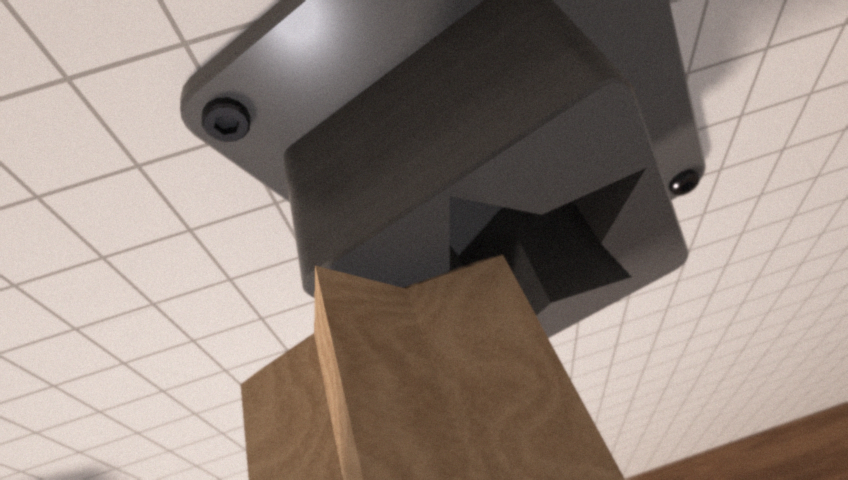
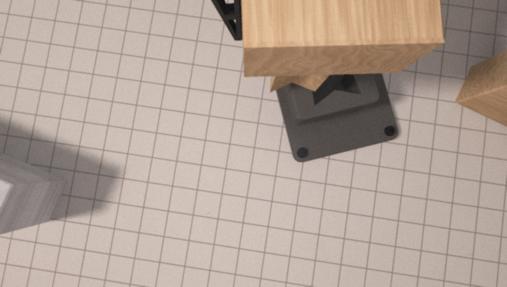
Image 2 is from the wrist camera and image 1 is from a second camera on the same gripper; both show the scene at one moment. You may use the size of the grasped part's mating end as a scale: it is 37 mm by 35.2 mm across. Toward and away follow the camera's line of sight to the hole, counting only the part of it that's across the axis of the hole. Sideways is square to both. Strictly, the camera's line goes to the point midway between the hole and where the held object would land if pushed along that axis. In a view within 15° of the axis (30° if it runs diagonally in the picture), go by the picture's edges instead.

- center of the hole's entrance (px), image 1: x=522, y=273
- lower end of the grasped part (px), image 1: x=385, y=333
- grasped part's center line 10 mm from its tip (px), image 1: x=406, y=400
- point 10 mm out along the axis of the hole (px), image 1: x=552, y=334
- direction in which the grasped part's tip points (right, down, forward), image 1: [-0.30, -0.71, 0.64]
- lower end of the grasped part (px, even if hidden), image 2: x=290, y=62
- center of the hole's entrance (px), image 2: x=329, y=68
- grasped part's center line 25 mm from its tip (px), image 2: x=299, y=42
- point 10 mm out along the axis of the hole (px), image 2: x=333, y=62
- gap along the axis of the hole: 2.0 mm
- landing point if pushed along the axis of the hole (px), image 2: x=290, y=63
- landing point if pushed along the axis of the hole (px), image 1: x=382, y=320

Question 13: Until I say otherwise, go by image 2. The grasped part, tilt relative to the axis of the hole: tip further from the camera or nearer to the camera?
nearer

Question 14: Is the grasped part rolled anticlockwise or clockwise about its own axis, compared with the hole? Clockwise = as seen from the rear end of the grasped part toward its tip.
clockwise

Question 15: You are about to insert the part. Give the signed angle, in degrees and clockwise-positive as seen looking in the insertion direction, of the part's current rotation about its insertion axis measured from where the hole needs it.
+12°

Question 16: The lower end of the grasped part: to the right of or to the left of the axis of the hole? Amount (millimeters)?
left, 19.2 mm

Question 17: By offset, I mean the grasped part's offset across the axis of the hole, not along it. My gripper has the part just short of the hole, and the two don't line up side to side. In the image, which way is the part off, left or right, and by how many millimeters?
Left, 19.2 mm

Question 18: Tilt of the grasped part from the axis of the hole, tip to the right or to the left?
left

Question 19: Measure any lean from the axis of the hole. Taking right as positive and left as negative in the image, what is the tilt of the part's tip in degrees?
-2°
